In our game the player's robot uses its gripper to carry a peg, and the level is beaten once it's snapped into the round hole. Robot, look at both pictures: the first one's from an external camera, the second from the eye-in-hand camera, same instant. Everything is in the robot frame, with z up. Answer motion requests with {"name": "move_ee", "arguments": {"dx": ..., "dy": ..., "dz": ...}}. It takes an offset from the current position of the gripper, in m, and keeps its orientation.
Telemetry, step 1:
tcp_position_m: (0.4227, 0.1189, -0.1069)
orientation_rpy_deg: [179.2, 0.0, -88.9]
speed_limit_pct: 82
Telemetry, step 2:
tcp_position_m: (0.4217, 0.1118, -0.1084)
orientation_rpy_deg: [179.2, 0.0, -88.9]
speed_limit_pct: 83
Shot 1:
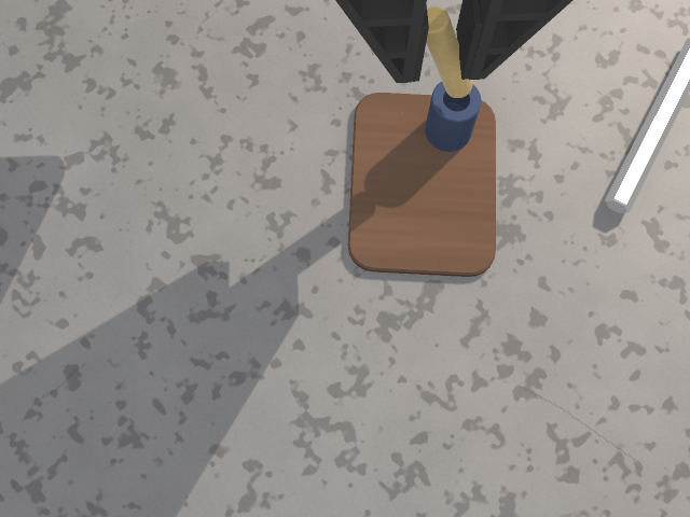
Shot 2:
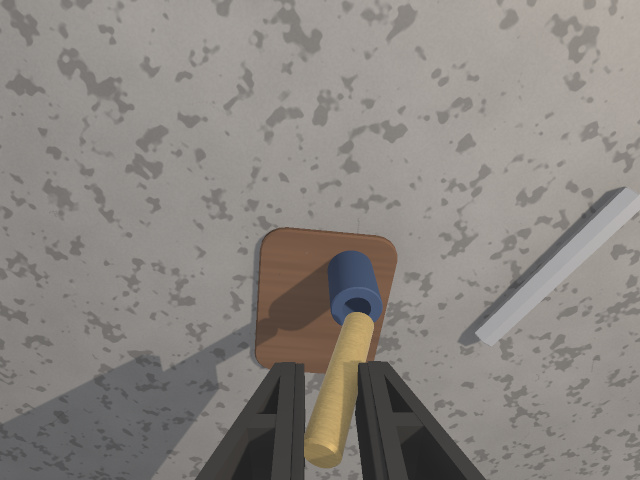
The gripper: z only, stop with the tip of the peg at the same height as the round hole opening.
{"name": "move_ee", "arguments": {"dx": 0.0000, "dy": 0.0000, "dz": -0.0071}}
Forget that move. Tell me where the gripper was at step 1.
(0.4227, 0.1189, -0.1069)
